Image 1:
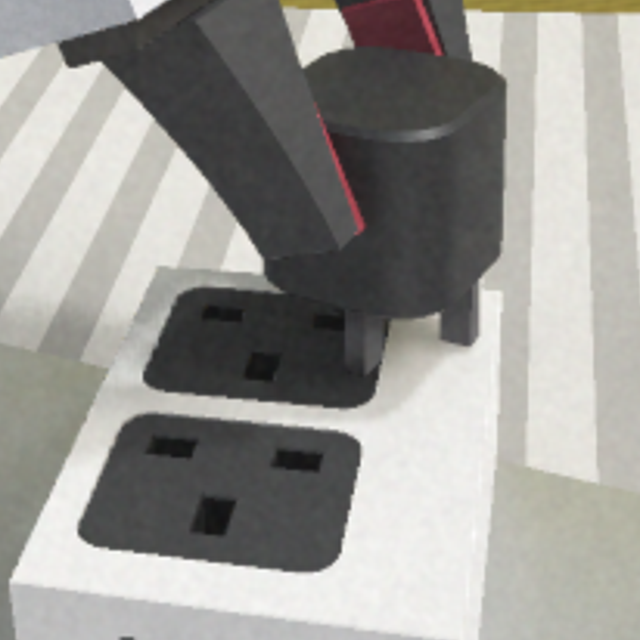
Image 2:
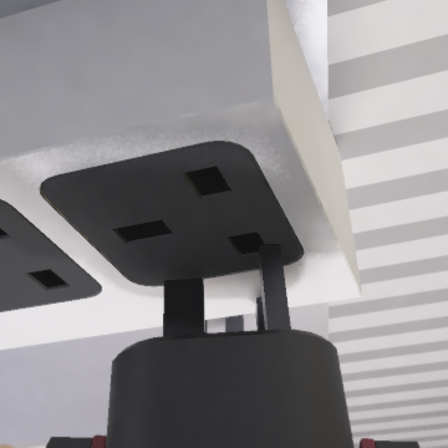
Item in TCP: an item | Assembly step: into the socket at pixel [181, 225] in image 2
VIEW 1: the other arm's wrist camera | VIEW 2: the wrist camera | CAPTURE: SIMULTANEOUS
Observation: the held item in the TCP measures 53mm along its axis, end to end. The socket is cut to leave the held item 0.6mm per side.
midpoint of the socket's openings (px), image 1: (269, 343)
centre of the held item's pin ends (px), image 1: (382, 348)
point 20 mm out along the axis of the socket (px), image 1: (265, 253)
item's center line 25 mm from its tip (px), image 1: (382, 228)
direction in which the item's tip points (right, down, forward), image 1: [0.07, 0.93, 0.37]
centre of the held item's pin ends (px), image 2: (220, 280)
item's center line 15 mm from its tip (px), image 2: (224, 354)
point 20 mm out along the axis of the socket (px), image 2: (175, 335)
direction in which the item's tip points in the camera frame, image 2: [-0.05, -0.72, 0.69]
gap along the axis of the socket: 1.0 mm
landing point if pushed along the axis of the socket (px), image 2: (220, 276)
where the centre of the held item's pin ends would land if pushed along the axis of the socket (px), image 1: (382, 353)
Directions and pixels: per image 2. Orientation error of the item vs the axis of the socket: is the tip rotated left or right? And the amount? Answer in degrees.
left, 3.0°
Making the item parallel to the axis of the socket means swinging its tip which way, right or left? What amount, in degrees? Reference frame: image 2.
right, 3.0°
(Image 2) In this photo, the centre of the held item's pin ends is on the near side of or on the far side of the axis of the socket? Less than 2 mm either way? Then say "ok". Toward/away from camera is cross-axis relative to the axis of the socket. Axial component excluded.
far side
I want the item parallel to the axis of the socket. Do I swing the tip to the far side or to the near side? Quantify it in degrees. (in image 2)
near side, 1.3°
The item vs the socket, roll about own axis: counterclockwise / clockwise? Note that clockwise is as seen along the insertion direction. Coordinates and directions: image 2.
clockwise
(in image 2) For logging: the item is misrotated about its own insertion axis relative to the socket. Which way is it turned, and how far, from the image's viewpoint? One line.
clockwise 19.1 degrees
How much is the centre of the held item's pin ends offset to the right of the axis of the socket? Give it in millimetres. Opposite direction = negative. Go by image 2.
8.0
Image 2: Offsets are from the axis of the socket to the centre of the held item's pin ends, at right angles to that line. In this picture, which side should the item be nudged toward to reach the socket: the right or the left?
It should be nudged toward the left.
